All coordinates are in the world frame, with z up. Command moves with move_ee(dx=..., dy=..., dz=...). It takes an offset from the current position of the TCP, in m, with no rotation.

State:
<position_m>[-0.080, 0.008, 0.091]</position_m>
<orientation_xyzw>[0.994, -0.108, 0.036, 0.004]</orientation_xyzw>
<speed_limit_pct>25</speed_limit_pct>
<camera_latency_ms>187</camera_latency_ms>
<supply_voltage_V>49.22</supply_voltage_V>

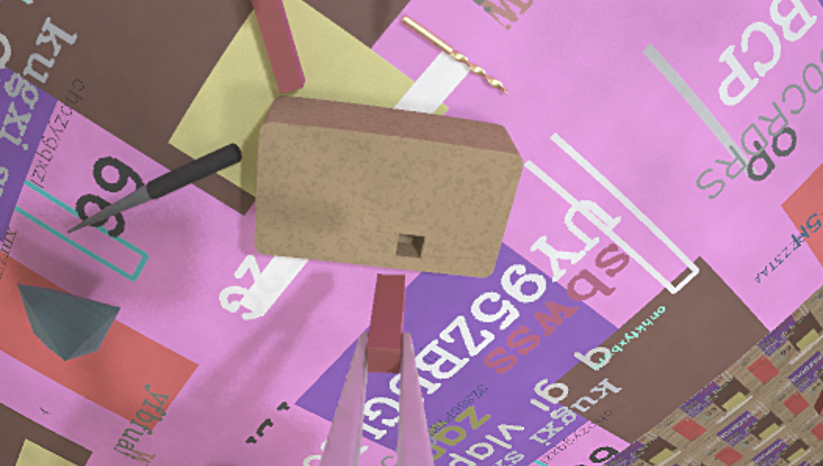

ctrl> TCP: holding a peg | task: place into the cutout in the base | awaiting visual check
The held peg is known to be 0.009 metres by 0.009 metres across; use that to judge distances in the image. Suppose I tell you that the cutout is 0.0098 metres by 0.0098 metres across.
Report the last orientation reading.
[0.994, -0.108, 0.036, 0.004]

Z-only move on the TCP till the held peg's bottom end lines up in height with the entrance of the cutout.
move_ee(dx=0.000, dy=0.000, dz=-0.035)
